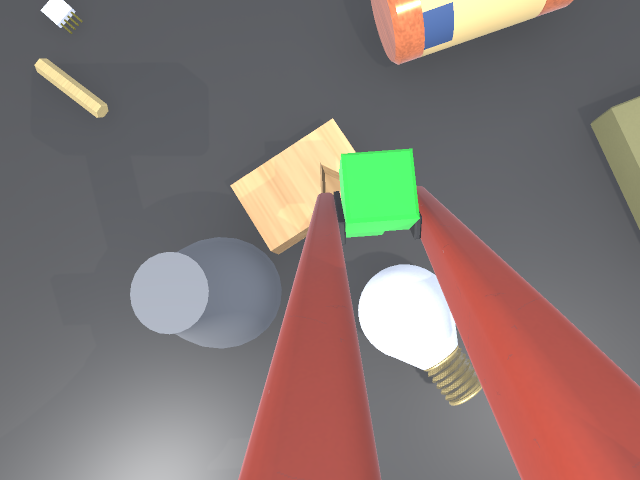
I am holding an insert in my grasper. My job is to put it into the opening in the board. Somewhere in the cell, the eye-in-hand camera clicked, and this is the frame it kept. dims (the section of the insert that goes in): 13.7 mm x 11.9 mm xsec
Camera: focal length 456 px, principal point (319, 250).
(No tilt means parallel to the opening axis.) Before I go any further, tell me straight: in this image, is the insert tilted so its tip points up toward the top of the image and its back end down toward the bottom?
No

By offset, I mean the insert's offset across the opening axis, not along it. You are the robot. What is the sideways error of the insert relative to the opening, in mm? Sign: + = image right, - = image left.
+12 mm

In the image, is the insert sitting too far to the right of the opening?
Yes

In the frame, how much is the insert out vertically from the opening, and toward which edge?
21 mm, toward the bottom edge

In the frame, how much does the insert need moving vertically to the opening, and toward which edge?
21 mm, toward the top edge

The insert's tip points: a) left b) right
a

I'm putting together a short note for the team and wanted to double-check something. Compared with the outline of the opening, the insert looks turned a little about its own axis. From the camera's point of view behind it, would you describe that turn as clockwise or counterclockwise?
Clockwise

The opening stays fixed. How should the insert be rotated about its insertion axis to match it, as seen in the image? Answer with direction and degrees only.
counterclockwise 28 degrees
